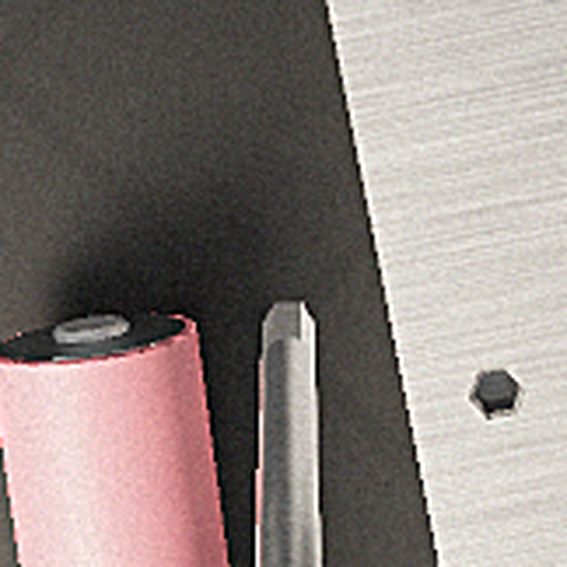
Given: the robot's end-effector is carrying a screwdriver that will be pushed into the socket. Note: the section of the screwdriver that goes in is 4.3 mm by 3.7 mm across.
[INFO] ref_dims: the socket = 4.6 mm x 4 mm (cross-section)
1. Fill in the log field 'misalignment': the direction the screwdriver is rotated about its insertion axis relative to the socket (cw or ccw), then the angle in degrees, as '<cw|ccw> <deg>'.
cw 12
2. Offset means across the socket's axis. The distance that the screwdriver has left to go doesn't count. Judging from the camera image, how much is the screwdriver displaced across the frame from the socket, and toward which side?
20 mm toward the left
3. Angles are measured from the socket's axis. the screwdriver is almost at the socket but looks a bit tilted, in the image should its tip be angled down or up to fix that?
its tip should be angled down.
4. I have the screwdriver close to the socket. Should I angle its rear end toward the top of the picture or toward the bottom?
Top
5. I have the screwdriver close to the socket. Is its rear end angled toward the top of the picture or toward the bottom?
Bottom
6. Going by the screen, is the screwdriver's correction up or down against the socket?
The correction is down on the screen.
